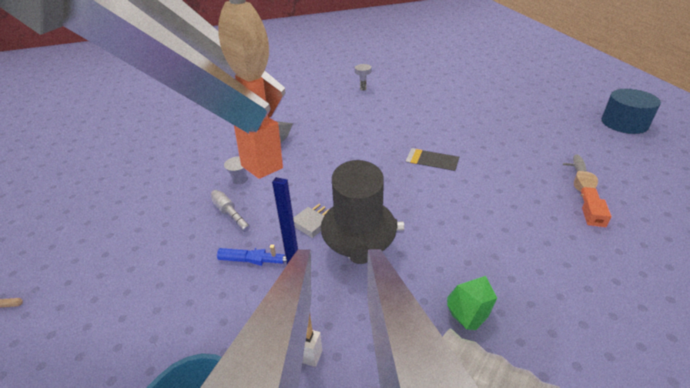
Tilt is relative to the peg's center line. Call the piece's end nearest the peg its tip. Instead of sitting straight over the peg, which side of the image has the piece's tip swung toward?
Left
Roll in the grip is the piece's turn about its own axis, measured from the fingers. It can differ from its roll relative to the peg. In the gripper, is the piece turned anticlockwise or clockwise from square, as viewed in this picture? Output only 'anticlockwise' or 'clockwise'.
clockwise
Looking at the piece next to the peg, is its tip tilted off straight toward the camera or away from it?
Its tip is tilted off toward the camera.
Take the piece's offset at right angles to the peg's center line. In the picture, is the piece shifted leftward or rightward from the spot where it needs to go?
It's shifted leftward.
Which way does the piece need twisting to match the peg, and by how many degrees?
Counterclockwise, 29°
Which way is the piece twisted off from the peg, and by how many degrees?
Clockwise, 29°
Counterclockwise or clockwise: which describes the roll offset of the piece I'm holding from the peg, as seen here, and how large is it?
Clockwise, 29°.
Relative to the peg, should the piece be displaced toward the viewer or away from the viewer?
Toward the viewer
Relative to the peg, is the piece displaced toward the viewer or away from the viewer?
Away from the viewer
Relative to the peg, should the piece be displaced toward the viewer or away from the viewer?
Toward the viewer
